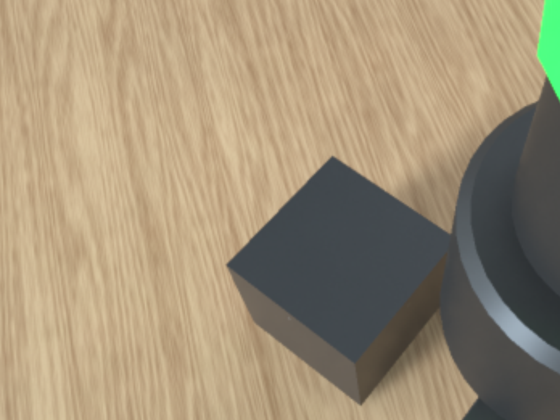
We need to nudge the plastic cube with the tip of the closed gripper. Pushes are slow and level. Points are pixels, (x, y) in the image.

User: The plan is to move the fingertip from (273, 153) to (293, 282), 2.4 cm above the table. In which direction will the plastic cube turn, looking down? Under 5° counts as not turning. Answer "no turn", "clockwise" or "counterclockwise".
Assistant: counterclockwise
